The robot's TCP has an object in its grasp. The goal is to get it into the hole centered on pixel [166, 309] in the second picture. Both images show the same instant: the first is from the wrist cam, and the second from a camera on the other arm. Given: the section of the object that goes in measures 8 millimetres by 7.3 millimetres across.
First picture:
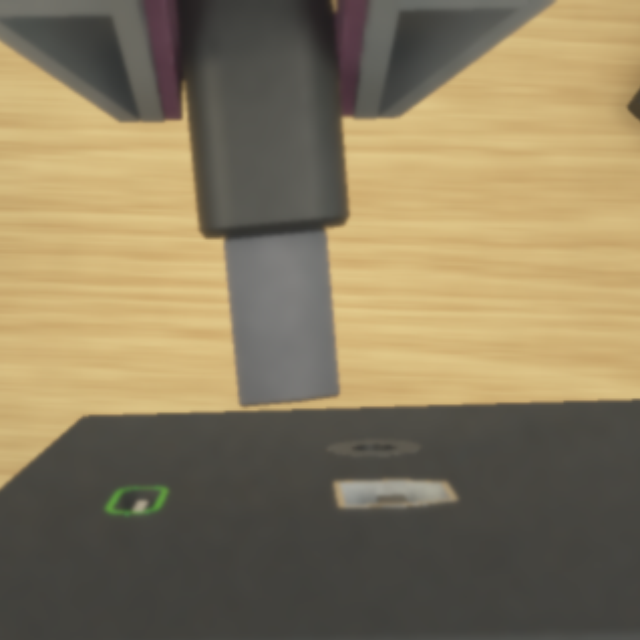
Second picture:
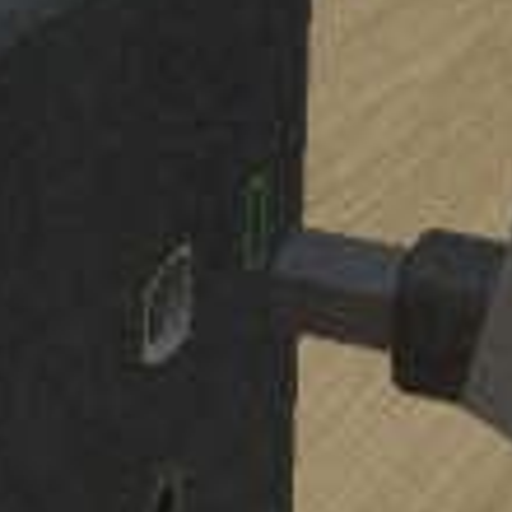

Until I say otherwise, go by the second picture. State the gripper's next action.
Tilt the object's back end 3° nearer to the camera, pivoting on its tip. Shift the object 4.8 mm toward the bottom of the picture and 6.2 mm nearer to the camera. Then guide it straight in.
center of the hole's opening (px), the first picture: (394, 492)
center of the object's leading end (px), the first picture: (289, 397)
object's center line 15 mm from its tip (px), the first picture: (271, 190)
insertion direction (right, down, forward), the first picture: [0.03, 0.98, 0.19]
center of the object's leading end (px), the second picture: (281, 281)
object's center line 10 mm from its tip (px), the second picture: (388, 303)
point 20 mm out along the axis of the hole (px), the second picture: (377, 361)
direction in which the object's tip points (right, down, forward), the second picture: [-0.91, -0.16, 0.39]
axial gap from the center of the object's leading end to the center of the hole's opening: 7.7 mm
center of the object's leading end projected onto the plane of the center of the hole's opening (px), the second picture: (203, 263)
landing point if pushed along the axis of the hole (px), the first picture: (292, 498)
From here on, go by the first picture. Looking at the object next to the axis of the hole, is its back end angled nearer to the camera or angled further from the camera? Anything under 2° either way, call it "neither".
neither
